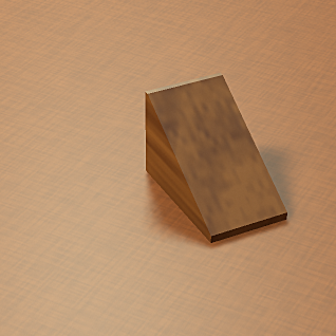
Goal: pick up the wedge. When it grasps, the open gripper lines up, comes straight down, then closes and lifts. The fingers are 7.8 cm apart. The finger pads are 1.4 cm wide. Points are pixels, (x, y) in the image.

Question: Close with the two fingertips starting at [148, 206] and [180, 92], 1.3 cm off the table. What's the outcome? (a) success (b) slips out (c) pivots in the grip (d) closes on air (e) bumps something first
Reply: b
